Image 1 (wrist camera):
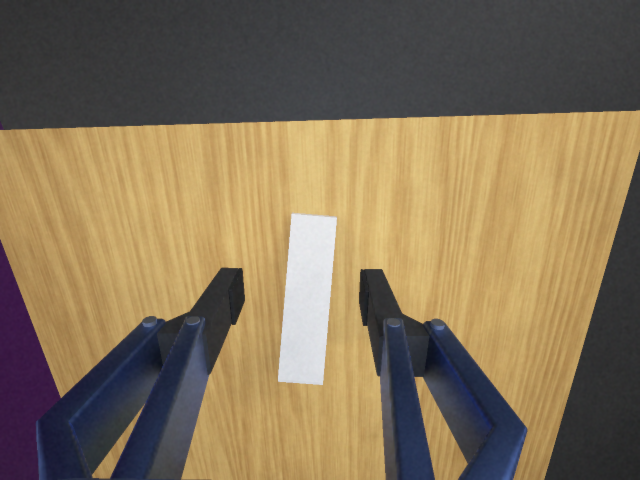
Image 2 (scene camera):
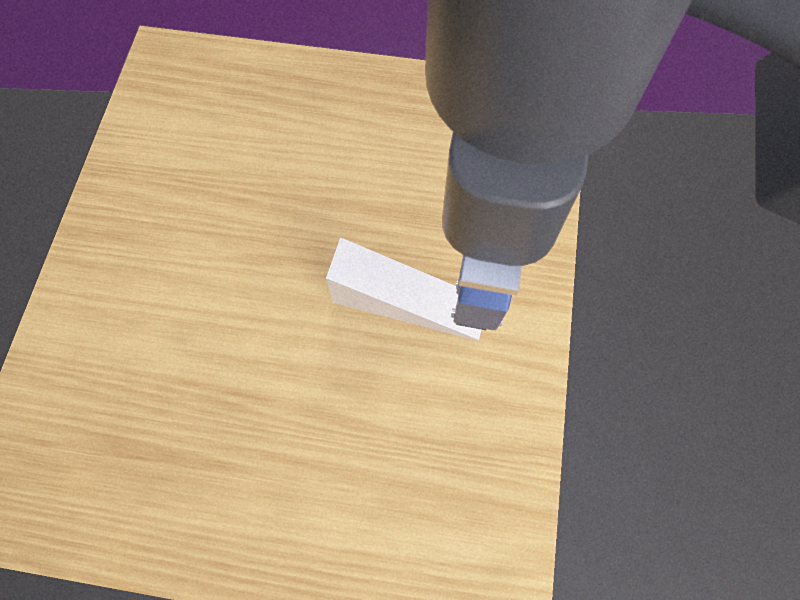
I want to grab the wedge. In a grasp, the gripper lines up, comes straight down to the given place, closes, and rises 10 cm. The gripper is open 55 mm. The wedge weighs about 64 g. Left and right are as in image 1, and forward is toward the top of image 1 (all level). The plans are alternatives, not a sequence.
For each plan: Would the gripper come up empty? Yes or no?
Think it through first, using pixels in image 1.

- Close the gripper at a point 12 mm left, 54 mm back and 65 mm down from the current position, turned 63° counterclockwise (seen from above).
Open fingertips: (274, 336) and (308, 276)
Their height above the table: 12 mm
Way in: a finger hits the wedge at (278, 371).
Answer: Yes

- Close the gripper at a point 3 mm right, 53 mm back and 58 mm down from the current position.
Open fingertips: (271, 312) and (352, 313)
Their height above the table: 19 mm
Way in: clear.
The fingers overlap it by 13 mm from their tips.
Width at the pads: 30 mm
Once gripped, the pads press on it head-on.
Weight: about 64 g
Center of mass: (306, 312), 2 mm horizontally from the middle of where it's gripped
The pads can hold that.
Answer: No

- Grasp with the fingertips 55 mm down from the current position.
Open fingertips: (262, 241) and (351, 242)
Their height above the table: 22 mm
Way in: clear.
Between the pads: nothing. They close 11 mm short of it.
Answer: Yes
